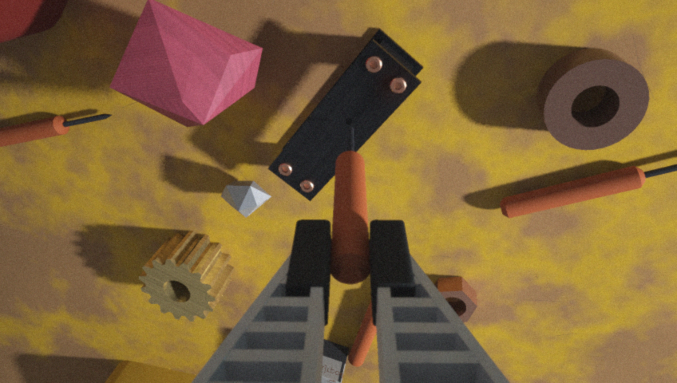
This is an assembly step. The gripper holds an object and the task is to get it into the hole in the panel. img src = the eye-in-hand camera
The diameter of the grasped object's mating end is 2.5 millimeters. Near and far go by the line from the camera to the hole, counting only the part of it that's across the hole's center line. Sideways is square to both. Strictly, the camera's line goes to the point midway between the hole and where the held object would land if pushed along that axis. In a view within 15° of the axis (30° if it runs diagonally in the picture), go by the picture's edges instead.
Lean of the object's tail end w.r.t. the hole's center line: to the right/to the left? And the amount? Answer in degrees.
9.6 degrees right

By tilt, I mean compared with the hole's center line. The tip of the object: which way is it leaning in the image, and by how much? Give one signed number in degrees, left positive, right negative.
9.6°

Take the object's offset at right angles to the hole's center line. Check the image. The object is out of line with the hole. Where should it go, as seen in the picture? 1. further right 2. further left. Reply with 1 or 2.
2

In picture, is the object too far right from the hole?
Yes

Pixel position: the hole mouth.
[348, 121]

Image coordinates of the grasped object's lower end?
[350, 125]

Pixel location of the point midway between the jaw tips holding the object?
[350, 239]

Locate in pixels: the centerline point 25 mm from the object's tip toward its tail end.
[350, 158]

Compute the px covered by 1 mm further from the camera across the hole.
2.6

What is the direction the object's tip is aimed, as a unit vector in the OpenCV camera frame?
[0.02, -0.52, 0.85]

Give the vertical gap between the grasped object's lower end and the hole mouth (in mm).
4

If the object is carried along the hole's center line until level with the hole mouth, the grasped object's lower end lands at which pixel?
[351, 121]
